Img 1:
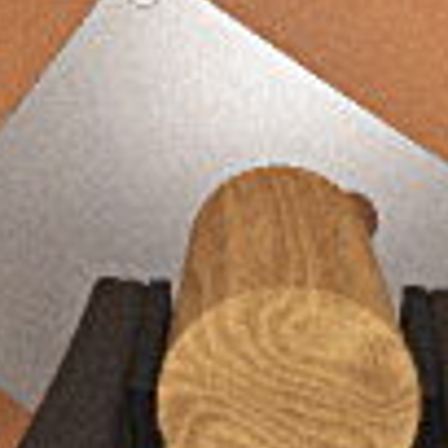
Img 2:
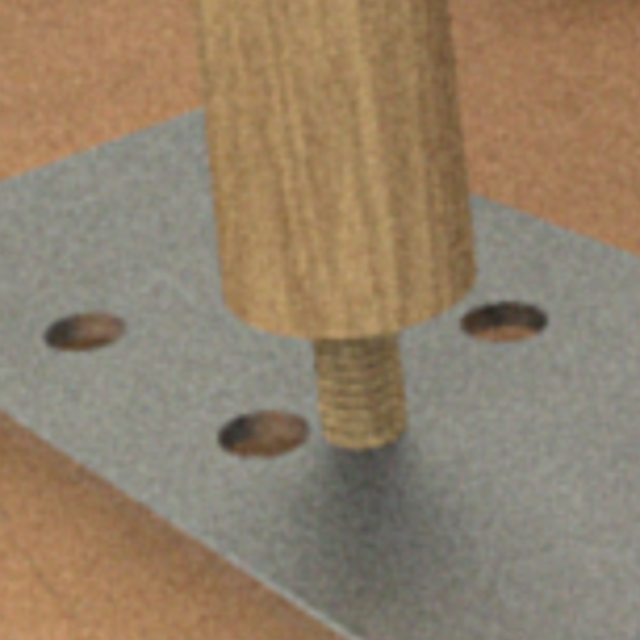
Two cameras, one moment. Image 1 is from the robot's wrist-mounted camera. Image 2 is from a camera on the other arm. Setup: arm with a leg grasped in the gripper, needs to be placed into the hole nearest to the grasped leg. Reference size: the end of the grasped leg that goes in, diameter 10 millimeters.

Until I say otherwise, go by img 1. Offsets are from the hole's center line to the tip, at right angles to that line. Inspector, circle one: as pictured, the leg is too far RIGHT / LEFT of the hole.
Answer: Left
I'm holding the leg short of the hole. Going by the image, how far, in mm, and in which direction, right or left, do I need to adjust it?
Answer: 11.3 mm, right
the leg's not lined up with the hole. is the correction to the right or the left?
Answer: to the right
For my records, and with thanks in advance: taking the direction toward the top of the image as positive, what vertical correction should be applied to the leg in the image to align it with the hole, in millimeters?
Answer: +2.0 mm
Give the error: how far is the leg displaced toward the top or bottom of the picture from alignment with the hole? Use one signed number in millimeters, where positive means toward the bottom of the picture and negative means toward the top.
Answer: +2.0 mm
